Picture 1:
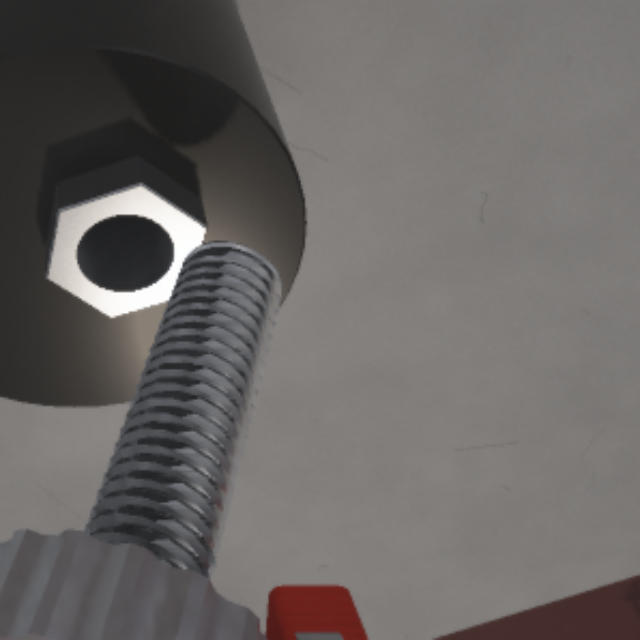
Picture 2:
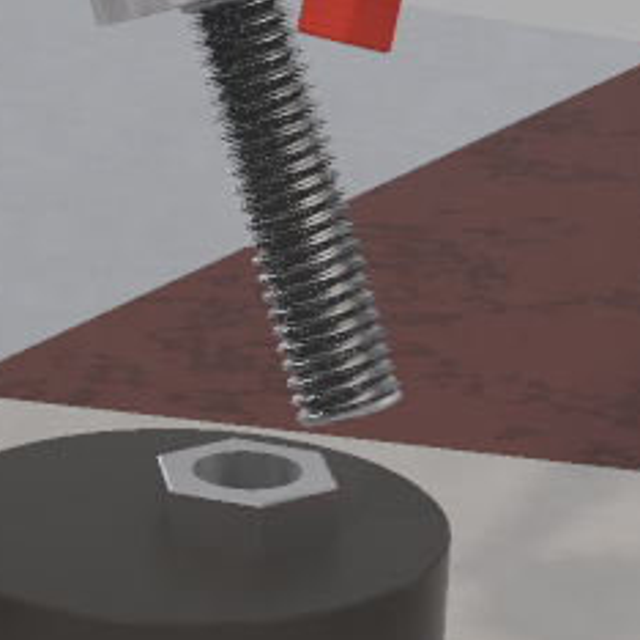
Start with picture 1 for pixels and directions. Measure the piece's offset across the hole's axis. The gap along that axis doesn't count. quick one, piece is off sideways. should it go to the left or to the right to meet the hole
to the left

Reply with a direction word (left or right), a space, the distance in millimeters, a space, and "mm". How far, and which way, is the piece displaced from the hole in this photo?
right 15.9 mm

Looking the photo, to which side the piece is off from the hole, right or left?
Right

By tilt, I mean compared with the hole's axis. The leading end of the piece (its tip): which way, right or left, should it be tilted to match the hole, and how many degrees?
Left, 20°

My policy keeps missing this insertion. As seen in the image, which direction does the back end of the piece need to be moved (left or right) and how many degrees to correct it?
Right, 20 degrees

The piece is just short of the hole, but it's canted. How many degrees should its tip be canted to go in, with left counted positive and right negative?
+20°

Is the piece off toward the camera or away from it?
toward

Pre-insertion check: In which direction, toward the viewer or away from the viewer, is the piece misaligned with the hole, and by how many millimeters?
Toward the viewer, 1.9 mm

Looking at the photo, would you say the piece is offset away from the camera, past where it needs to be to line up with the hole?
No
